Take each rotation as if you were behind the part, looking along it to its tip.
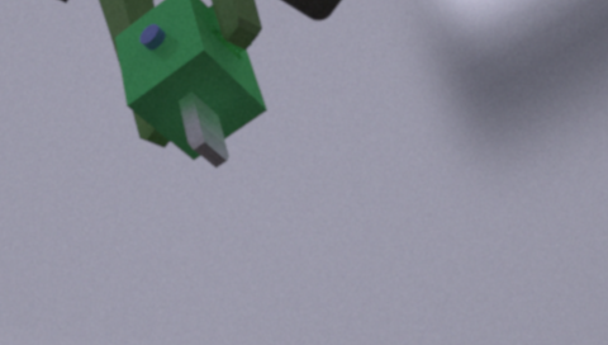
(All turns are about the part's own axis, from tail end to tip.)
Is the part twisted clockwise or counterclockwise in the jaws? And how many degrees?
counterclockwise, 17°
